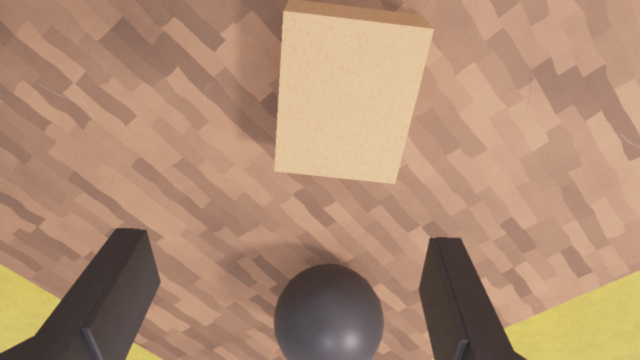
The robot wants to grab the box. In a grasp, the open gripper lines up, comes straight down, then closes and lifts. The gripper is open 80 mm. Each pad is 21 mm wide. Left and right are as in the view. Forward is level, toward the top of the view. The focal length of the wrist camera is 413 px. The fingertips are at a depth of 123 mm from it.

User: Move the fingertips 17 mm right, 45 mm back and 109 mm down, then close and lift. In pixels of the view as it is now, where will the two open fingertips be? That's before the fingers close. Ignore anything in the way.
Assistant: (268, 181) and (407, 185)

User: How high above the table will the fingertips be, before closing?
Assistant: 16 mm

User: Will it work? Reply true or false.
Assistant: false

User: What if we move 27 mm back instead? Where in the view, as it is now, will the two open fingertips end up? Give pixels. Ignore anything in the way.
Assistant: (172, 315) and (412, 322)

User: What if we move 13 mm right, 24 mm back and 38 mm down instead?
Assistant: (232, 234) and (429, 239)

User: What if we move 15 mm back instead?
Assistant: (163, 290) and (416, 297)

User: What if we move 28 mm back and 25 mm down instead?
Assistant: (193, 265) and (401, 271)

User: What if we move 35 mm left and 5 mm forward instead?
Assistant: (31, 242) and (304, 250)

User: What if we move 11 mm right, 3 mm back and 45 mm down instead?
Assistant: (224, 182) and (428, 187)

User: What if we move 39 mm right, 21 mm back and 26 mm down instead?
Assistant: (293, 250) and (506, 256)

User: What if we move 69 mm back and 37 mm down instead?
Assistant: (215, 310) and (388, 315)
